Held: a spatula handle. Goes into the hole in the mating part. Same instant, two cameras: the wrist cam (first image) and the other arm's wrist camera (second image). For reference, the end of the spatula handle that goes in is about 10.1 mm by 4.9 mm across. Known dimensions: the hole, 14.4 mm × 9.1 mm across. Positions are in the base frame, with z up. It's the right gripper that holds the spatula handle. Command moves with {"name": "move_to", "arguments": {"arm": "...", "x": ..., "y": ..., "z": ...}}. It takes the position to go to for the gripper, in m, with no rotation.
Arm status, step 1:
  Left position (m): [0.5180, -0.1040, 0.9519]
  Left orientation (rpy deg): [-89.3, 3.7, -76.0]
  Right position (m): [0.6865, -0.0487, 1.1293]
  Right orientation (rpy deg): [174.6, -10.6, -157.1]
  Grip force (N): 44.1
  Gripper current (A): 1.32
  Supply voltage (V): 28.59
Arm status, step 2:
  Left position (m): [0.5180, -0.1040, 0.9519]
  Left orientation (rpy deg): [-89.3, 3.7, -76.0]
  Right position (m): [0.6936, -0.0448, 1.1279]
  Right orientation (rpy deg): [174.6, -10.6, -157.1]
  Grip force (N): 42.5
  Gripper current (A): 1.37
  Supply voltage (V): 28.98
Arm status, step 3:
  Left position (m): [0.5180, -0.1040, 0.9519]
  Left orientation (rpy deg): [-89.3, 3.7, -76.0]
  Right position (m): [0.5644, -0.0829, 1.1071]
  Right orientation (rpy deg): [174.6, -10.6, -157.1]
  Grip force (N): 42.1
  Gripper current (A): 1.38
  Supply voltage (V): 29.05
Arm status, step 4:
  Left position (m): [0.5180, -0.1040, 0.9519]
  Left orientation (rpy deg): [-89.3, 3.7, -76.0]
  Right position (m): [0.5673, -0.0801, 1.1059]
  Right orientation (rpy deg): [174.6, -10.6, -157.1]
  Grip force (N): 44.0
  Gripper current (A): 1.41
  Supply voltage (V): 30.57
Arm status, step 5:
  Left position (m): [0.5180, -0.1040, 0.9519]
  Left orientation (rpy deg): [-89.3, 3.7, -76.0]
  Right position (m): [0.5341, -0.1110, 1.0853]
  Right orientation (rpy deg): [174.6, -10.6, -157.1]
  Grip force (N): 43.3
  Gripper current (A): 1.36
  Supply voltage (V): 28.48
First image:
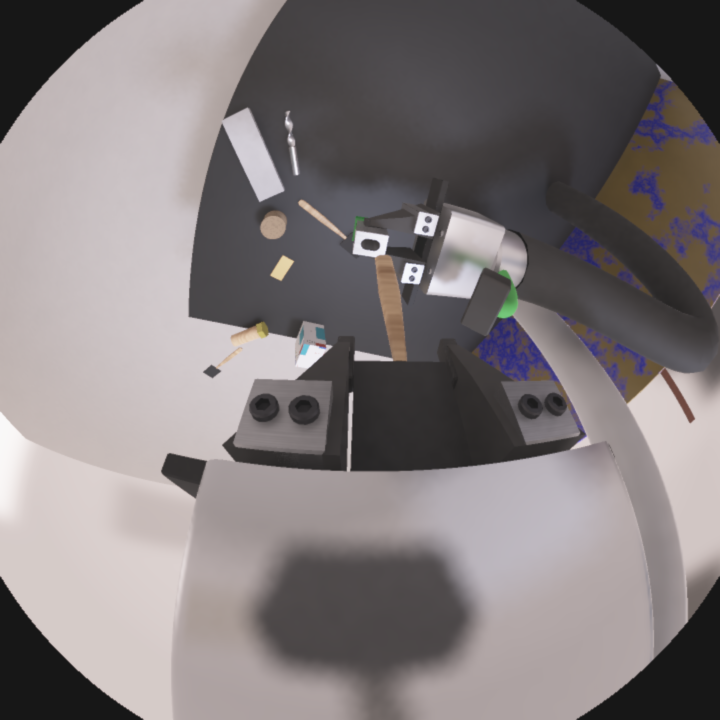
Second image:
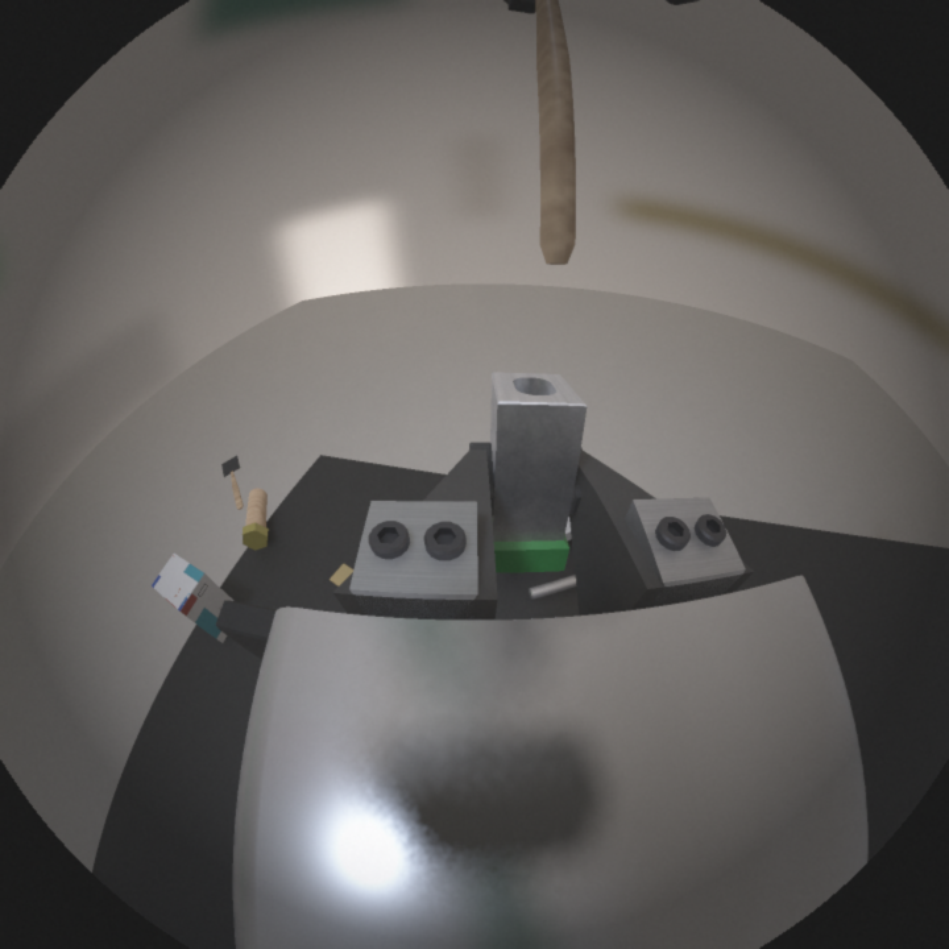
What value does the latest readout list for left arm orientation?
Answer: [-89.3, 3.7, -76.0]
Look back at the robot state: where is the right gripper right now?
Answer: [0.5341, -0.1110, 1.0853]
